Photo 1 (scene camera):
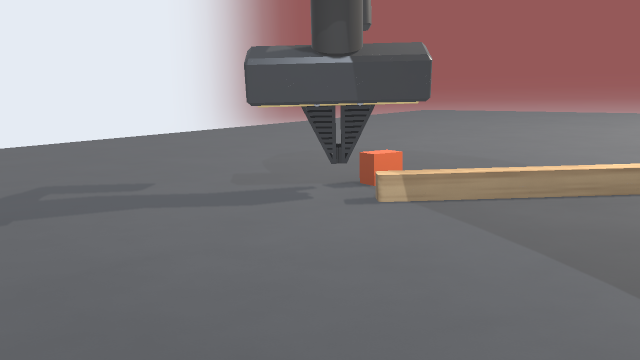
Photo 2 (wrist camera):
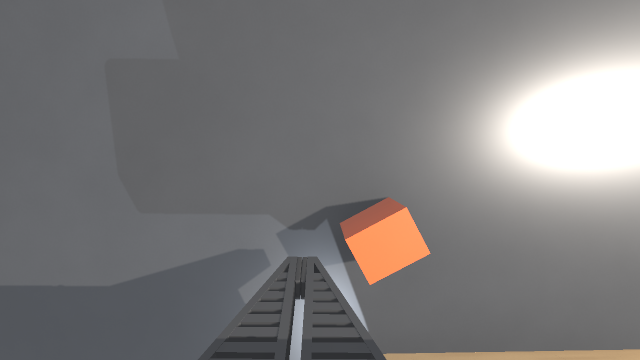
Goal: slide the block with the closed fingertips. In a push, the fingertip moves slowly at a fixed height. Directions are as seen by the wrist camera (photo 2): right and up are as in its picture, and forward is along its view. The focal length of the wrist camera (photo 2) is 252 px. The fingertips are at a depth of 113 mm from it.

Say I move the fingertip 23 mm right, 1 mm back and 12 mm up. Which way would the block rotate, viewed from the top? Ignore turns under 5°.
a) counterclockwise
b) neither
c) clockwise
c

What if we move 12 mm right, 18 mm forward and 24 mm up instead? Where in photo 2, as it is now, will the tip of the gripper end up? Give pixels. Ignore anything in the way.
(328, 207)

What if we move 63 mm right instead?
(443, 265)
